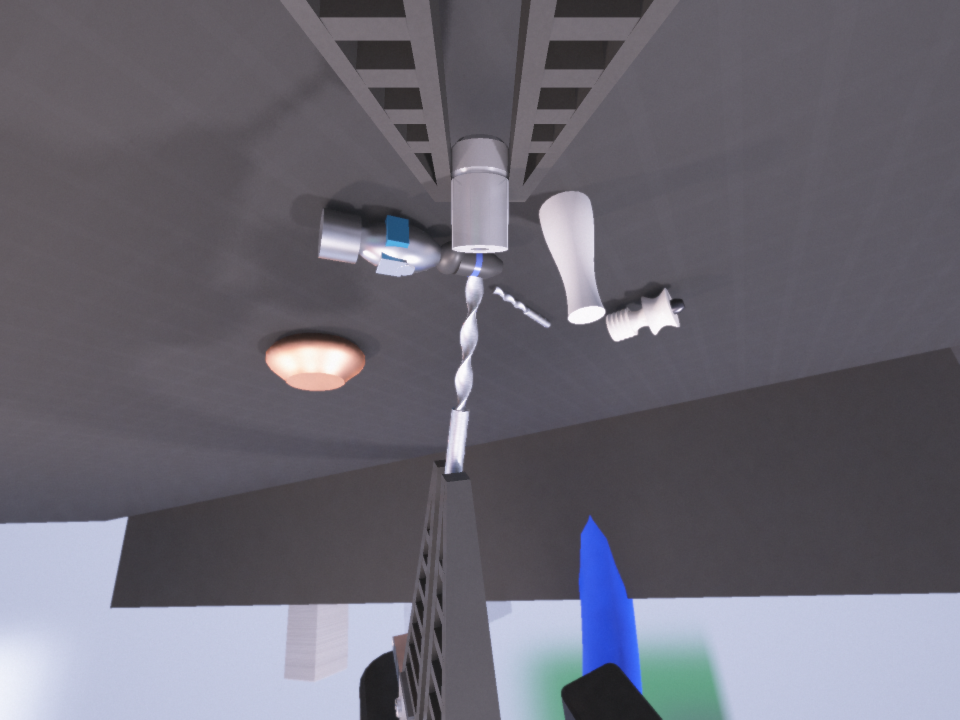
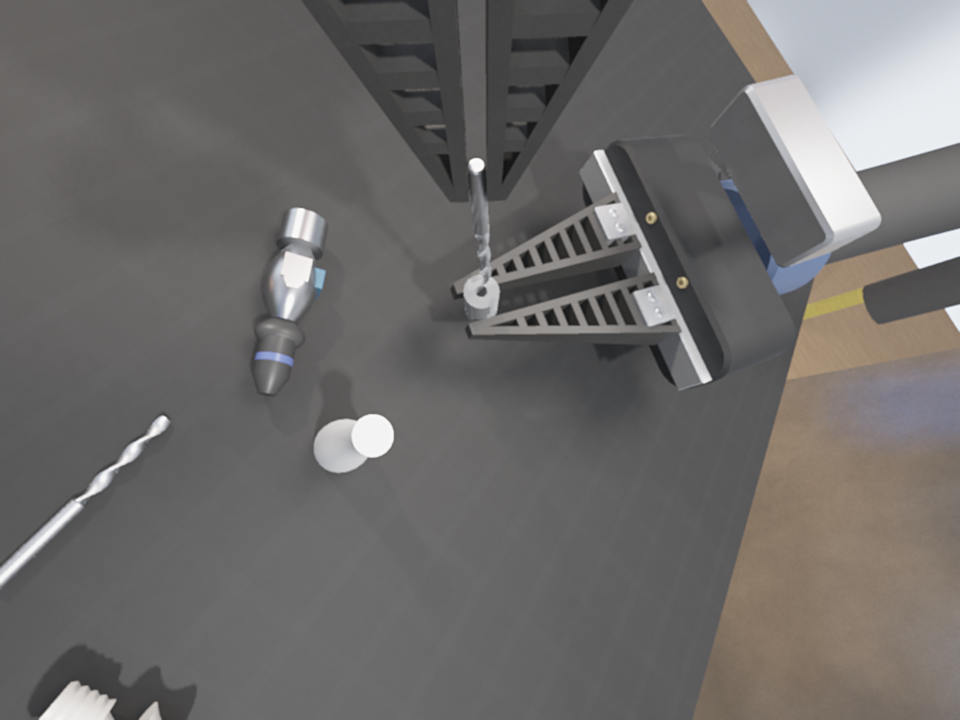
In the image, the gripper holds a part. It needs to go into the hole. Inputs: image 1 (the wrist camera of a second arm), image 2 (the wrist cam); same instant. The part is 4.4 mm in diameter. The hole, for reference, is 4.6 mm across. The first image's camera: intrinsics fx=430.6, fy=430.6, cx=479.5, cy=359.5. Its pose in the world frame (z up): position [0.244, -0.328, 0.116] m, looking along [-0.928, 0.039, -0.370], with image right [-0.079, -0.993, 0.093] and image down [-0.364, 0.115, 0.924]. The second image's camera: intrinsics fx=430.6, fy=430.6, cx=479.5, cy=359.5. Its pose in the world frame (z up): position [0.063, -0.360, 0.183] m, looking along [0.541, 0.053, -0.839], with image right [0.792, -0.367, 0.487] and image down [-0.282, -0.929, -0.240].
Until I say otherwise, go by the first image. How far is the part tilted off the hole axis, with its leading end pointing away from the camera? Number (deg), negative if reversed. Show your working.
Leading end at [476, 277]
30 mm back along its center line: [461, 400]
If it were straight, that would be at [476, 401]
The difference has a component of 0.6 px further from the camera
At about 0.88 px/mm, that's 0.6 / 0.88 = 0.7 mm
Its back end leans asin(0.7 / 30) = 1° that way, so its leading end points nearer to the camera
=> -1
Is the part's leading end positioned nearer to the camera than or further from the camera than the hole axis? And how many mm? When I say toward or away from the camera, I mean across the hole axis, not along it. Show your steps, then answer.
The first image: leading end at [476, 277], hole at [480, 249]
The second image: leading end at [485, 280], hole at [481, 291]
Let g be the gap along the axis, d the offset away from the first image's camera, and s the offset to the right in the first image
s ≈ -0.9 mm
In the first image it looks 6.4 mm out along the axis: 0.99 g + 0.13 d = 6.4
In the second image it looks 1.4 mm across the axis (right is positive): -0.93 d + 0.37 s = 1.4
Solving: g = 6.7 mm, d = -1.9 mm
=> Nearer, 1.9 mm
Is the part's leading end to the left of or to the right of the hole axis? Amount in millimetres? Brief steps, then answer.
Leading end at [476, 277], hole at [480, 249]
Gap along the axis ≈ 6.7 mm
Pushed straight in, it lands at [475, 248]
Its miss has a component of 4.0 px to the left
Scale that way ≈ 4.23 px/mm
Offset = 4.0 / 4.23 = 0.9 mm
=> Left, 0.9 mm
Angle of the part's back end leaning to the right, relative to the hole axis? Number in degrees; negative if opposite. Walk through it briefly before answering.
Leading end at [476, 277]
30 mm back along its center line: [461, 400]
If it were straight, that would be at [476, 401]
The difference has a component of 14.5 px to the left
At about 4.08 px/mm, that's 14.5 / 4.08 = 3.6 mm
Its back end leans asin(3.6 / 30) = 7° that way, so its leading end points to the right
=> -7
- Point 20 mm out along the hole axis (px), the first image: [480, 333]
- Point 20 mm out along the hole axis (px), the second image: [482, 270]
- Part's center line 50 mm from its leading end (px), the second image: [477, 187]
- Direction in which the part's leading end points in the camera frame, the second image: [0.05, 0.29, 0.96]
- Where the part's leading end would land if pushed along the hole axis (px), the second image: [485, 287]
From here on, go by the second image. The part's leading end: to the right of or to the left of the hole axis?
Right
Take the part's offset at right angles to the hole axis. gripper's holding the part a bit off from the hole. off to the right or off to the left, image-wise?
to the right
